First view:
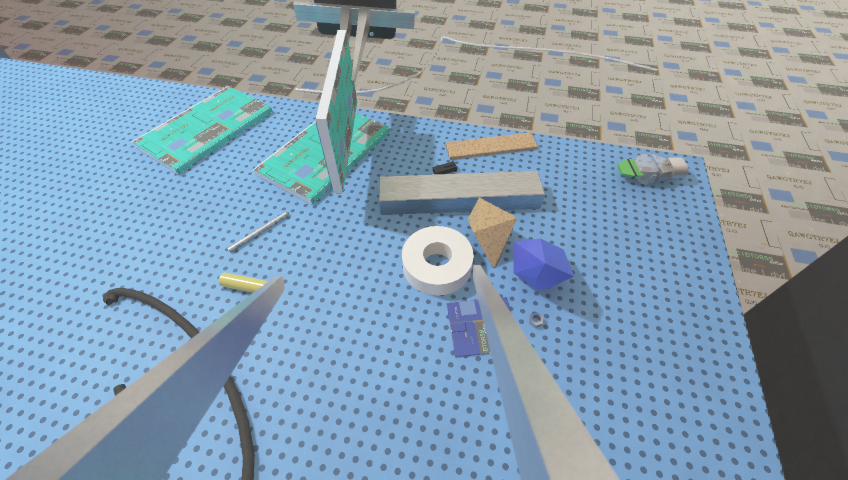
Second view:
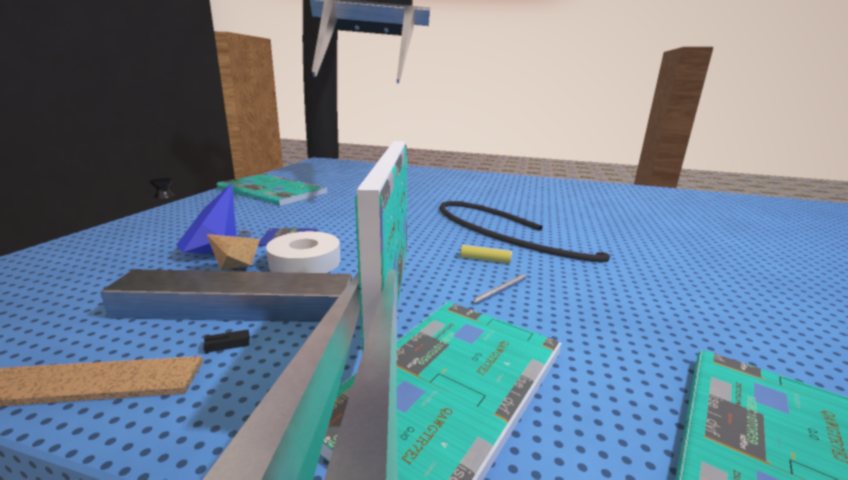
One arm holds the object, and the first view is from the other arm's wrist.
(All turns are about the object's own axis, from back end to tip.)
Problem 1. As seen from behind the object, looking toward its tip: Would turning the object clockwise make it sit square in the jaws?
No
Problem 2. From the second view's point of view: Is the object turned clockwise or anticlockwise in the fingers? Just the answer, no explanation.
Clockwise
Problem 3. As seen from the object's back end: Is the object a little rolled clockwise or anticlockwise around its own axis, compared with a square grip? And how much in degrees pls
Clockwise, 4.5 deg
